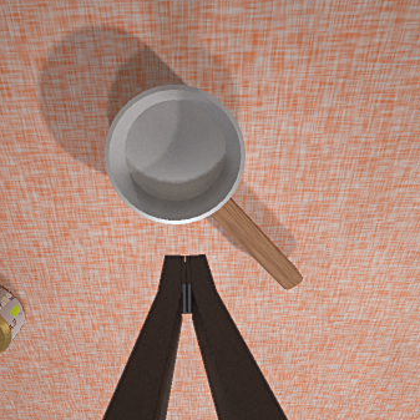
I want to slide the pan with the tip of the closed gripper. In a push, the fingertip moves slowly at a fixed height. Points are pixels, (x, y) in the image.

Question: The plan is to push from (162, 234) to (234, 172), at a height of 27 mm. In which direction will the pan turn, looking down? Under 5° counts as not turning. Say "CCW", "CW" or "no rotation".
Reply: CCW
